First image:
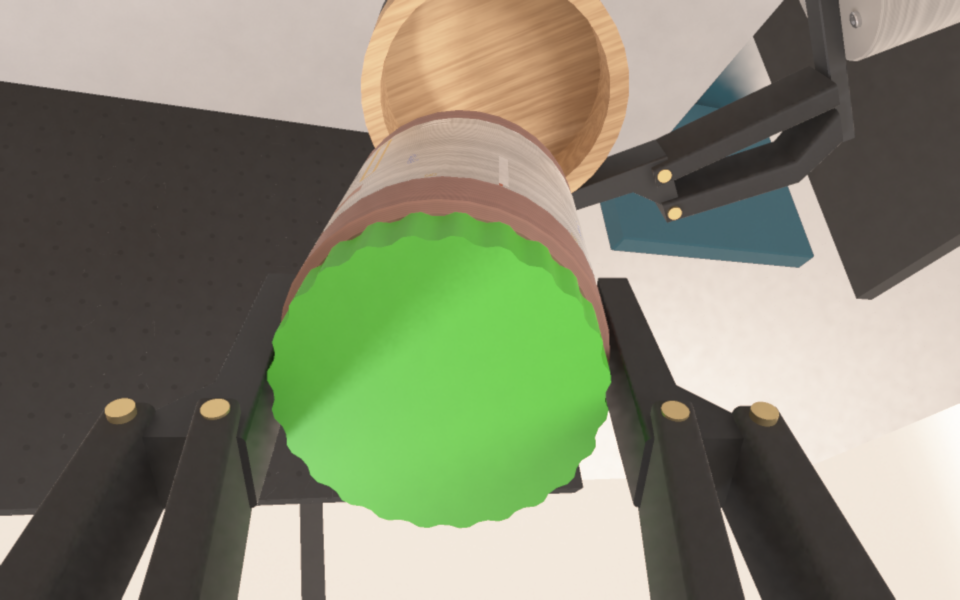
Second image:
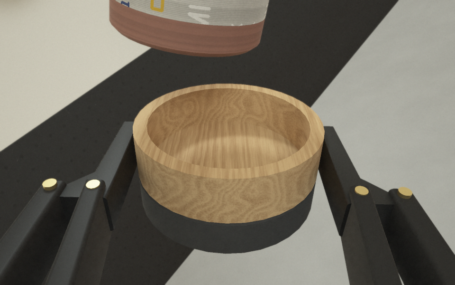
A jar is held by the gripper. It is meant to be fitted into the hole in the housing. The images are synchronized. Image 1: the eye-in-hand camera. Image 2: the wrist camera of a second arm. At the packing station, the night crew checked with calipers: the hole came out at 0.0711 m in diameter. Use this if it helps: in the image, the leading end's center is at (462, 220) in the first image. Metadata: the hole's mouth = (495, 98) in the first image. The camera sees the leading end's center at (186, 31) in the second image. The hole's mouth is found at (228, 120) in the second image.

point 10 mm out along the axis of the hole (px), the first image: (497, 109)
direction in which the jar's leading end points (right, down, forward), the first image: [0.02, -0.43, 0.90]
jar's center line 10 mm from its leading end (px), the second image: (189, 7)
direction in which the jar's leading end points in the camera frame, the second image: [-0.17, 0.83, 0.53]
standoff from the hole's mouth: 33.6 mm
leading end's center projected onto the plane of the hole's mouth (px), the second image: (189, 101)
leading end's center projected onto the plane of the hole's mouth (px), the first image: (461, 173)

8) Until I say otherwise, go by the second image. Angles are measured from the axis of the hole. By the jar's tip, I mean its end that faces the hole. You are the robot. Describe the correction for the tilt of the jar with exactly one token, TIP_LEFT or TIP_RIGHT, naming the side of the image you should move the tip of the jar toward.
TIP_RIGHT

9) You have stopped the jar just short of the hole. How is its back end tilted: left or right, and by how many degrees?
Right, 8°

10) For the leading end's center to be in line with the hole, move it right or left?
right

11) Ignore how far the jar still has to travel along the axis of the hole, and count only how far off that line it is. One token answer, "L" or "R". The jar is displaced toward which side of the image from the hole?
L

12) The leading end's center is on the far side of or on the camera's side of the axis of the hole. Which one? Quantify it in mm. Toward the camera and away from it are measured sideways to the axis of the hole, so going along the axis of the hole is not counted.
far side, 20.3 mm

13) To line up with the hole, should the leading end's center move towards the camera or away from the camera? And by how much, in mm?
towards, 20.3 mm
